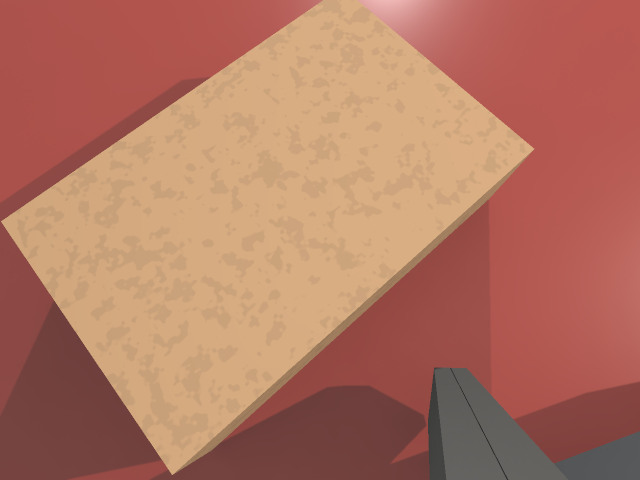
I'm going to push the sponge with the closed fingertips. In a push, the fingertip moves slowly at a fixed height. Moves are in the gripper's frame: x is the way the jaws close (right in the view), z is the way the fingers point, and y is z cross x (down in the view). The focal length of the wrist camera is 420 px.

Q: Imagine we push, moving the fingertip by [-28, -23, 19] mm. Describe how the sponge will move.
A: It slides along with almost no turn.
